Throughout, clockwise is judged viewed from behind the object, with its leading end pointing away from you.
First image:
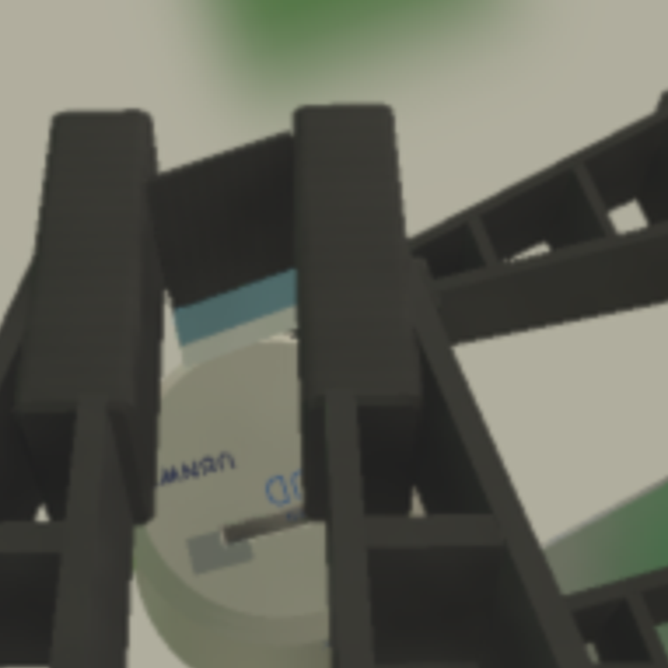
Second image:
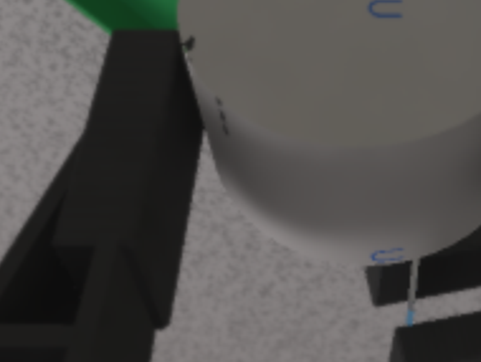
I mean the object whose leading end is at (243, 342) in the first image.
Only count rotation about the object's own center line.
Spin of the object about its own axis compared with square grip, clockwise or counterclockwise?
counterclockwise
